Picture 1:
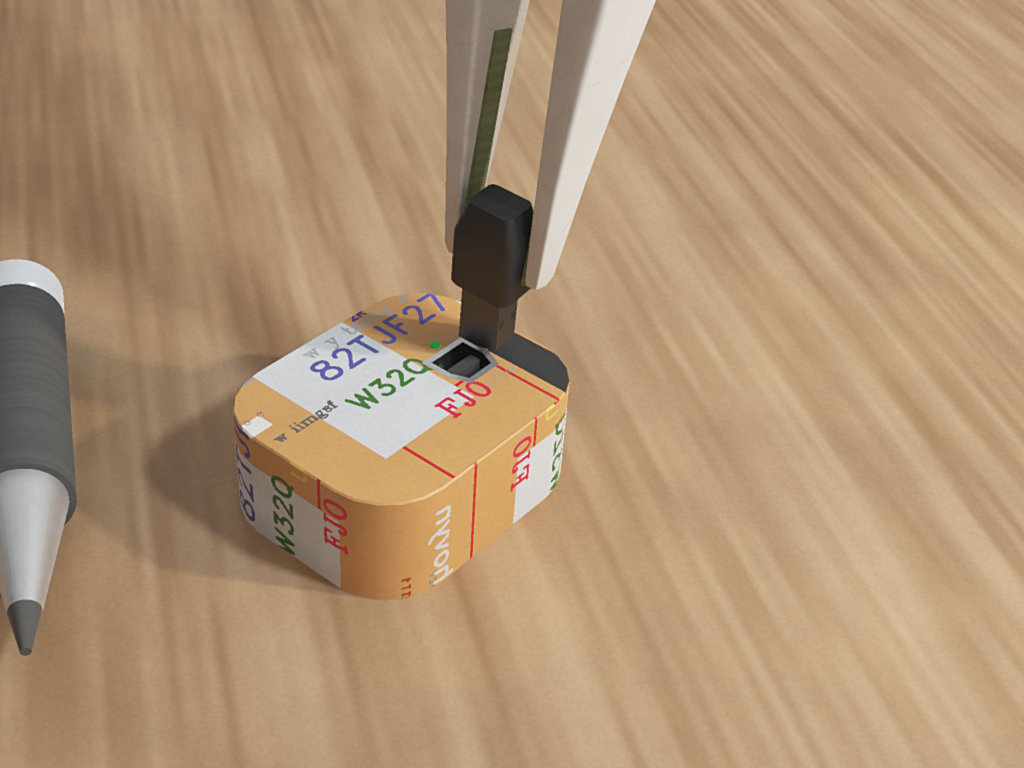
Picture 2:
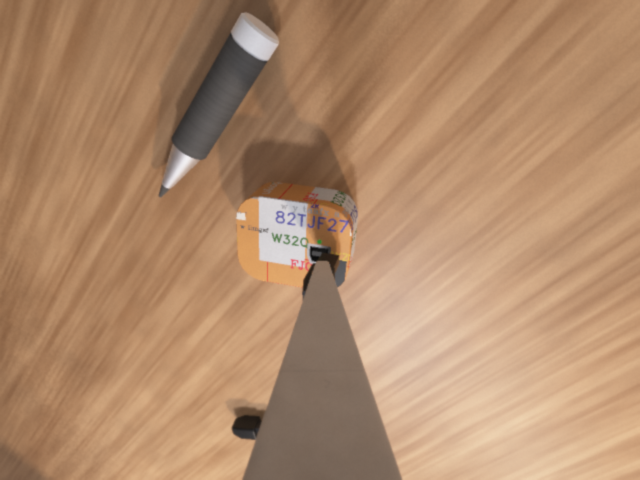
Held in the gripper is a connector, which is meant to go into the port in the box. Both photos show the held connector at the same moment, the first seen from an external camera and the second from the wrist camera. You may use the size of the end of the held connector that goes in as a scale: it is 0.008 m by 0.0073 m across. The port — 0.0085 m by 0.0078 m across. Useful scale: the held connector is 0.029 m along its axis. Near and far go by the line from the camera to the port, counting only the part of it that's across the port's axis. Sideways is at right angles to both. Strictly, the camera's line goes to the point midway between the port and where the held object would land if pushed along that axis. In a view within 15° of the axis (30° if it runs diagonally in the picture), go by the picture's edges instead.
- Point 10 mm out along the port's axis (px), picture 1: [465, 315]

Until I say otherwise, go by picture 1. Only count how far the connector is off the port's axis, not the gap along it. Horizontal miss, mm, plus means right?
4.1 mm

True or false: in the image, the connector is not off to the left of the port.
True
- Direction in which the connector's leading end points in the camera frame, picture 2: [0.27, -0.49, 0.83]
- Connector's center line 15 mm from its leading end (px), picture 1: [494, 269]
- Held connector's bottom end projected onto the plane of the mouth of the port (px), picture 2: [332, 257]

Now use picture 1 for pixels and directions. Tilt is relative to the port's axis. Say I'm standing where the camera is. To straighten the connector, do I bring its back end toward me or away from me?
Away
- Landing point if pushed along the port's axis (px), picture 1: [487, 346]
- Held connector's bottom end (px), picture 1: [488, 334]
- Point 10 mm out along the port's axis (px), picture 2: [313, 265]
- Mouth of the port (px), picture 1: [463, 361]

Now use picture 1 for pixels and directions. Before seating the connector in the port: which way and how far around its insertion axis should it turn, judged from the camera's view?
clockwise 4°

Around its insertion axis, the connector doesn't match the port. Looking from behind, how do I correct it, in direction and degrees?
Clockwise by 4°

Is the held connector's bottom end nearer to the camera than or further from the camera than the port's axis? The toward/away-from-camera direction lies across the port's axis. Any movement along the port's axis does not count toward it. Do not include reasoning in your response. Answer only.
Further

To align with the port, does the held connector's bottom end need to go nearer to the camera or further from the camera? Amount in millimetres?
Nearer, 4.7 mm
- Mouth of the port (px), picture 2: [318, 254]

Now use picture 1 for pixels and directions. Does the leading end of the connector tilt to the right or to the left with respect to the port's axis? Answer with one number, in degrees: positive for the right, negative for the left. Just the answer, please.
-1
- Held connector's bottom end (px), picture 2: [330, 260]
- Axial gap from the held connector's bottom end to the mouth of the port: 2.7 mm
